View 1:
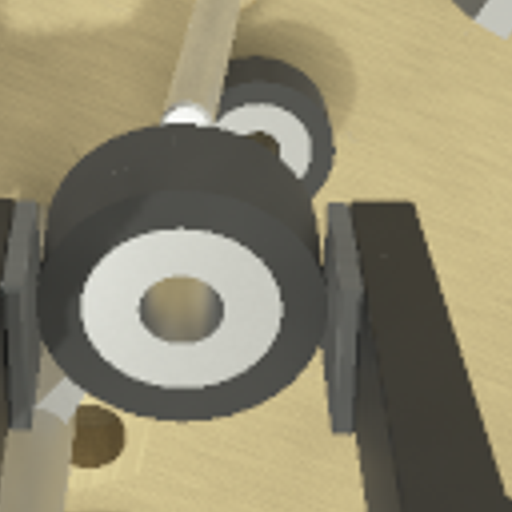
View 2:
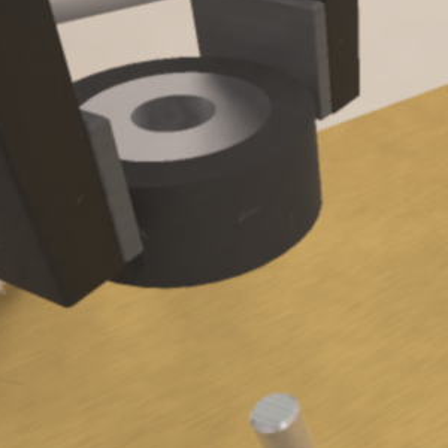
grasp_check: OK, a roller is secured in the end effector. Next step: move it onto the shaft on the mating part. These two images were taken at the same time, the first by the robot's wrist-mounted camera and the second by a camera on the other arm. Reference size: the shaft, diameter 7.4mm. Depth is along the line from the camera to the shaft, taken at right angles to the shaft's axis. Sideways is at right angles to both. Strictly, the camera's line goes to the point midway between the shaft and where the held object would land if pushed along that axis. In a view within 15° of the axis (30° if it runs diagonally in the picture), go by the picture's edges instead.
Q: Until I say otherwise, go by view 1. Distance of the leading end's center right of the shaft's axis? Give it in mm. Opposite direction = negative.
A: 3
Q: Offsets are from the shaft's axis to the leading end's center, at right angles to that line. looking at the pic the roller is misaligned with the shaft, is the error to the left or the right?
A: to the right
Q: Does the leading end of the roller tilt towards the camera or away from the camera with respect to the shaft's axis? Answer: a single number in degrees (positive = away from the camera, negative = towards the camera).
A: -5
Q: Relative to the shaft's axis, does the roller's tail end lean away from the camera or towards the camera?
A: Away
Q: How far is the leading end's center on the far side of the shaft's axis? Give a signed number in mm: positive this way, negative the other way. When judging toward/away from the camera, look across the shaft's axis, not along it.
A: -4
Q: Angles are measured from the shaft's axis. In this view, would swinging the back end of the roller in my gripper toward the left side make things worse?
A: No
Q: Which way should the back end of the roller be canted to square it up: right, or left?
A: It should be canted left.
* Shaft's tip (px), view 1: [186, 127]
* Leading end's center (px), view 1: [181, 233]
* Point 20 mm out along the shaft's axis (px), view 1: [168, 199]
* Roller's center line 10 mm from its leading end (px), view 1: [181, 289]
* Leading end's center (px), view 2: [193, 211]
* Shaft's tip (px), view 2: [273, 409]
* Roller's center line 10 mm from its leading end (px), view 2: [179, 139]
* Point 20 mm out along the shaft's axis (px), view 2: [232, 313]
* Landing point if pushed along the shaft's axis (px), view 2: [267, 386]
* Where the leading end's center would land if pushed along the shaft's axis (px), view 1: [210, 106]
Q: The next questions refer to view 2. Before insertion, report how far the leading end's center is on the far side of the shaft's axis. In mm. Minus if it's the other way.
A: 5
